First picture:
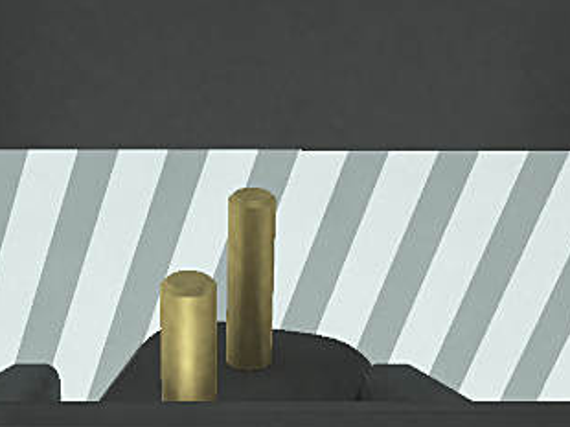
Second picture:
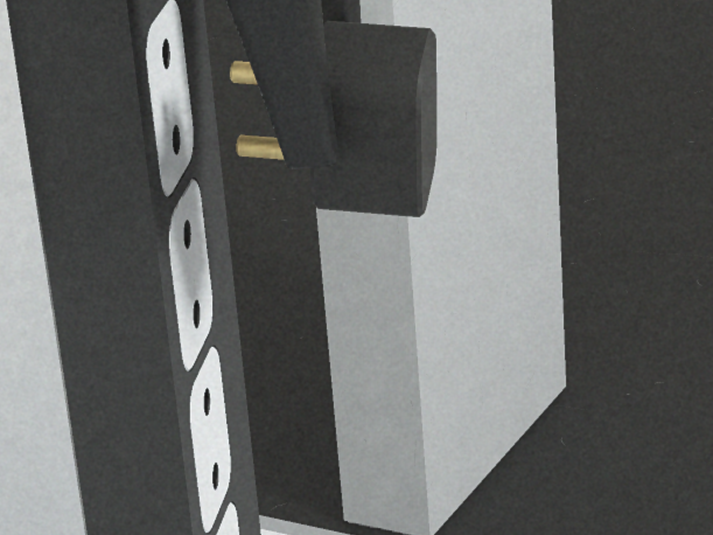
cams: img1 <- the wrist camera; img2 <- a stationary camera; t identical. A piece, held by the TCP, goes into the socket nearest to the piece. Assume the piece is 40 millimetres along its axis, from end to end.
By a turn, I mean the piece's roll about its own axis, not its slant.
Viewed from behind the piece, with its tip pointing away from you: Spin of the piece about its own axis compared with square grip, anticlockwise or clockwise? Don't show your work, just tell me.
Anticlockwise

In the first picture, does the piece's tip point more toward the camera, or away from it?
Toward
